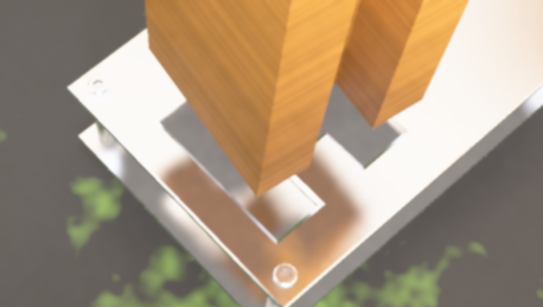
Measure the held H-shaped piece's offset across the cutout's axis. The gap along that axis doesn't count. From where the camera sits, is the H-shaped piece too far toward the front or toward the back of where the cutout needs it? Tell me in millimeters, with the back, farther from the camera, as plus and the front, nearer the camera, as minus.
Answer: -4.4 mm
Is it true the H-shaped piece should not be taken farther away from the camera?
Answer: No
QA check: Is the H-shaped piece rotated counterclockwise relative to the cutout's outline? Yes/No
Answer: No
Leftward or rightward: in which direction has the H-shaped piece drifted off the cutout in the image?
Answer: Leftward
